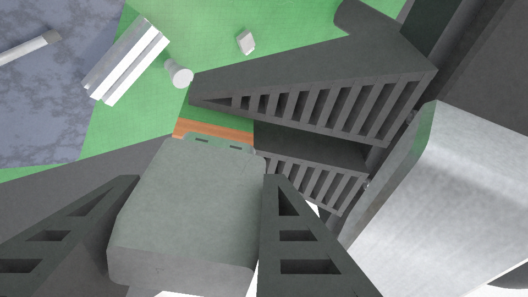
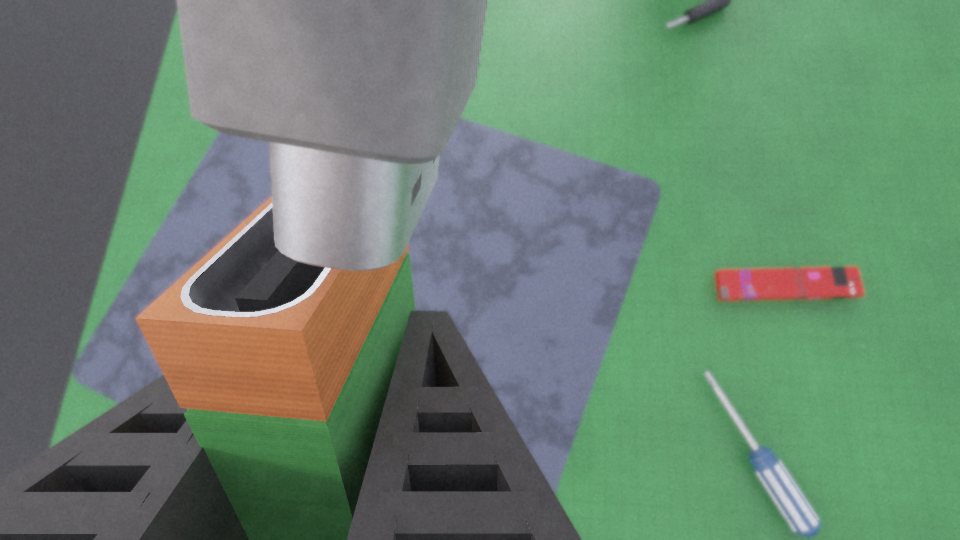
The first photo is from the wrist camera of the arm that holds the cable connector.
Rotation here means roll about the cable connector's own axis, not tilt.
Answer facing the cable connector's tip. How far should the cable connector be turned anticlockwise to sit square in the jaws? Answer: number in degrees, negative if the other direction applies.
-15
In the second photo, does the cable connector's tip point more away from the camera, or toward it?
Away
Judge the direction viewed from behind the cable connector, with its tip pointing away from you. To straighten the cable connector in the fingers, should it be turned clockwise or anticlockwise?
Anticlockwise
